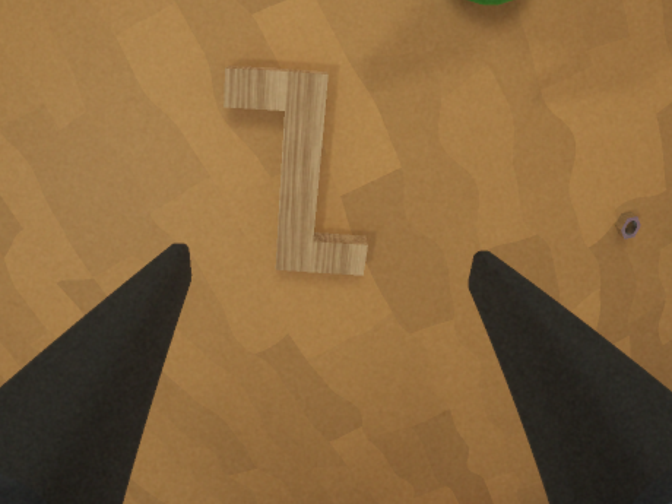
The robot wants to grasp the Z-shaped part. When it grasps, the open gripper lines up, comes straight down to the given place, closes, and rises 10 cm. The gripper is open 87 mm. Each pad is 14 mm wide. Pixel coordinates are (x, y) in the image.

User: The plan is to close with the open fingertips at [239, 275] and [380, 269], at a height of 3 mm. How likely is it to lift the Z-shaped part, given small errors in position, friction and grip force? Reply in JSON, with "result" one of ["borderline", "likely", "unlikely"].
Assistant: {"result": "unlikely"}
